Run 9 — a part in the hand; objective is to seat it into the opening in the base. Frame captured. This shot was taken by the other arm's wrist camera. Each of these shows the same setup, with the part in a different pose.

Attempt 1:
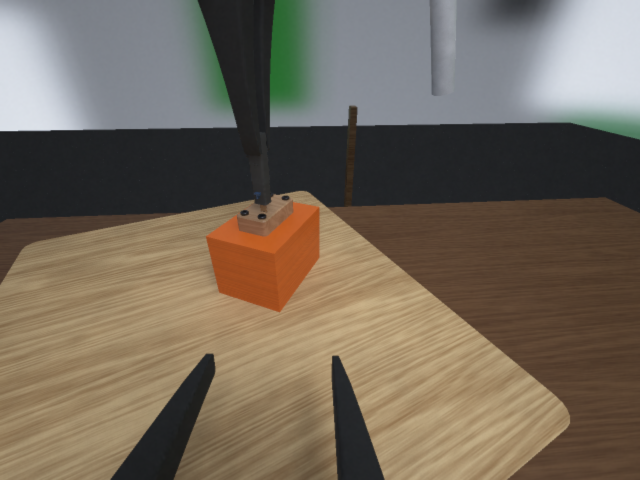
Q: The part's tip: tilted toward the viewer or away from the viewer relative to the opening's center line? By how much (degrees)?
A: Away, 0.1°
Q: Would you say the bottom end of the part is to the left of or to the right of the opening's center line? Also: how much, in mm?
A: Left, 0.2 mm
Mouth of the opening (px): [264, 211]
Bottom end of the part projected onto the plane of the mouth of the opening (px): [264, 211]
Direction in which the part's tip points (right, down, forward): [0.00, 0.85, 0.53]

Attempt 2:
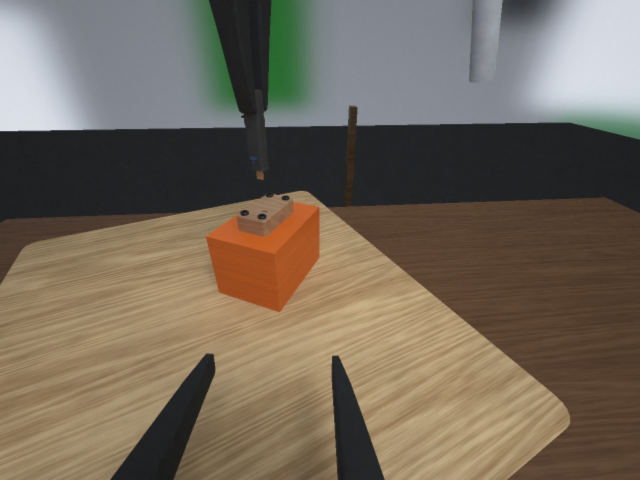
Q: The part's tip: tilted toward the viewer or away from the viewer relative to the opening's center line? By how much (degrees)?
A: 0.0°
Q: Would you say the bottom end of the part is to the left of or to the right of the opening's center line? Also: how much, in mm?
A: 0.0 mm
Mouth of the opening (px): [264, 211]
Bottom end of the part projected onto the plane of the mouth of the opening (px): [264, 211]
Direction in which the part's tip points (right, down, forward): [0.00, 0.85, 0.53]

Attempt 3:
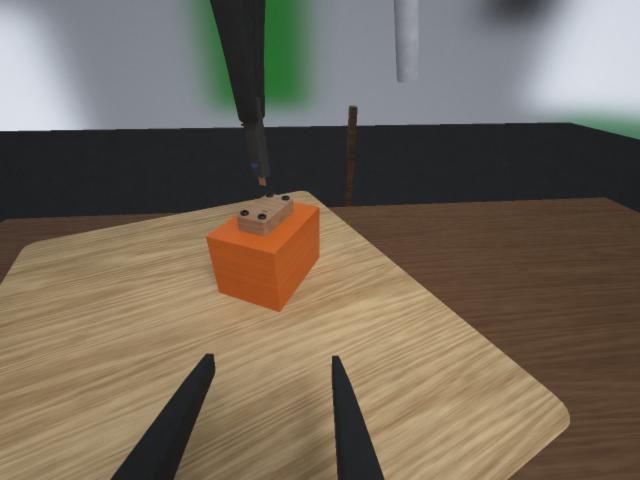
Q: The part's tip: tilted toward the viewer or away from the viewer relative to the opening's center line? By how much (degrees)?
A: Away, 1.8°
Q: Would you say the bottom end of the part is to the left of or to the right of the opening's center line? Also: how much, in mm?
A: Right, 1.4 mm
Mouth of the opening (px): [264, 211]
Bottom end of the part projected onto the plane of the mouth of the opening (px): [266, 211]
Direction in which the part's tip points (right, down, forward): [0.04, 0.82, 0.56]

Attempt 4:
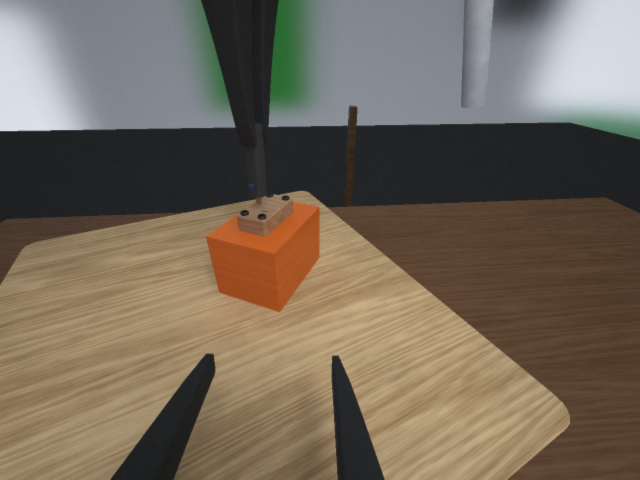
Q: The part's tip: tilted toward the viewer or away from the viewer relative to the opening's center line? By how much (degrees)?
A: Toward, 2.0°
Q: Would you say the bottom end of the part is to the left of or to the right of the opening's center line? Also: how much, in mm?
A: Left, 3.2 mm
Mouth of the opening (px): [264, 211]
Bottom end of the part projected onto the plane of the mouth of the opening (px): [260, 210]
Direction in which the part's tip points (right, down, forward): [-0.02, 0.87, 0.50]

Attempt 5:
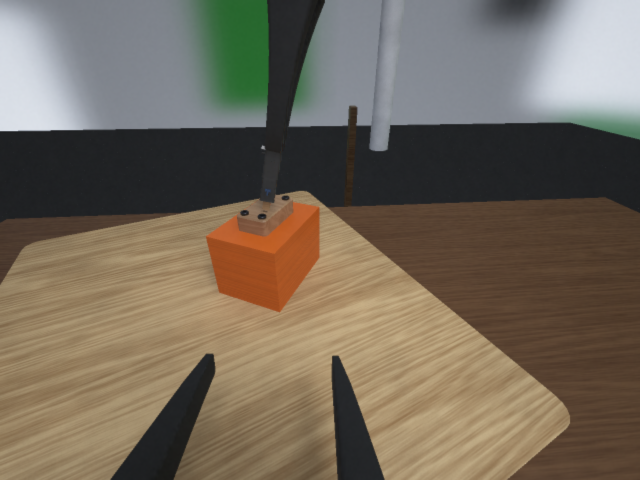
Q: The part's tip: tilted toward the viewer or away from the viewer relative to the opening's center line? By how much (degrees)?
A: Toward, 7.8°
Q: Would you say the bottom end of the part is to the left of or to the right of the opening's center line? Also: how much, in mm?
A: Right, 1.4 mm
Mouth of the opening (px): [264, 211]
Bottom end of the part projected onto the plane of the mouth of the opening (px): [265, 210]
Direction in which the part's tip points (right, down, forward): [-0.20, 0.91, 0.36]

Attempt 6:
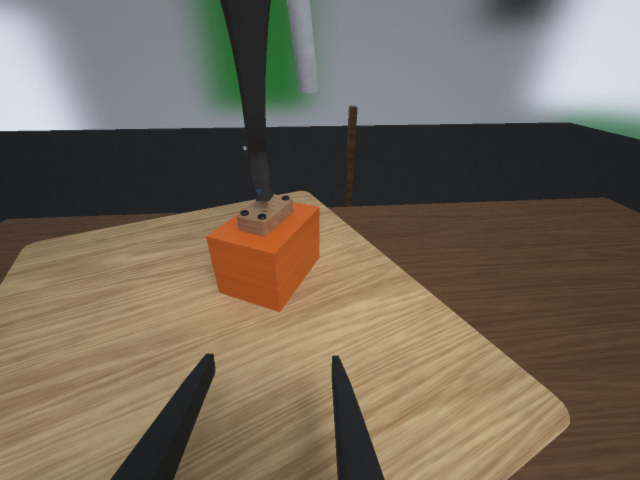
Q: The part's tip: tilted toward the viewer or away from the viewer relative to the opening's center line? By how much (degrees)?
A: Away, 0.4°
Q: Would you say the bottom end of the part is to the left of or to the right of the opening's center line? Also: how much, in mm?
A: Right, 1.1 mm
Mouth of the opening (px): [264, 211]
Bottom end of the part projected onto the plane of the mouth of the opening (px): [265, 210]
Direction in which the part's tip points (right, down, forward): [0.04, 0.84, 0.54]

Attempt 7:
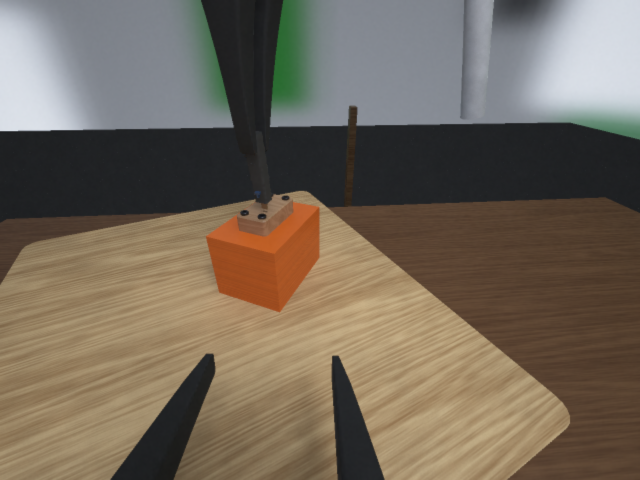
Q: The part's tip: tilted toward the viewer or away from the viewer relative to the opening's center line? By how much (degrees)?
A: Away, 5.1°
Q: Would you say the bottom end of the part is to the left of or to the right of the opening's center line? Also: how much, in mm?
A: Right, 1.1 mm
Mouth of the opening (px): [264, 211]
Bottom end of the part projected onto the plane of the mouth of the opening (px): [265, 210]
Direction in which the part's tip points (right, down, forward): [0.04, 0.79, 0.61]

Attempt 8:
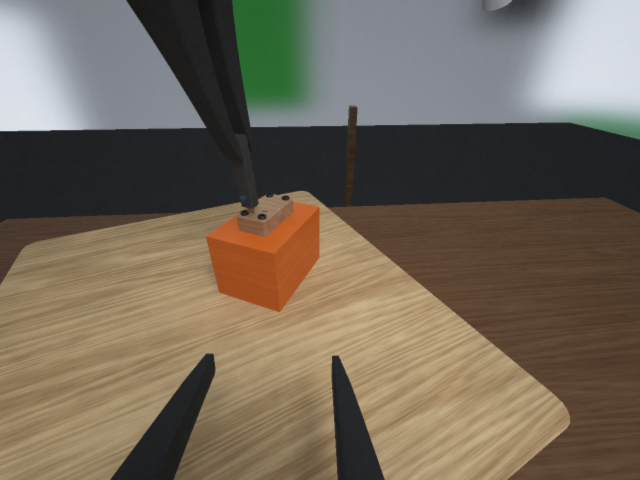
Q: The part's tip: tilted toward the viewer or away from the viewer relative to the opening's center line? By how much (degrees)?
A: Away, 5.5°
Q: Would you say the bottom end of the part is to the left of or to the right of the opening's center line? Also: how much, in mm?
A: Left, 9.9 mm
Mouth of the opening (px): [264, 211]
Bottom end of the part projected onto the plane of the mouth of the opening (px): [252, 214]
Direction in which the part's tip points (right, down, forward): [0.04, 0.79, 0.62]
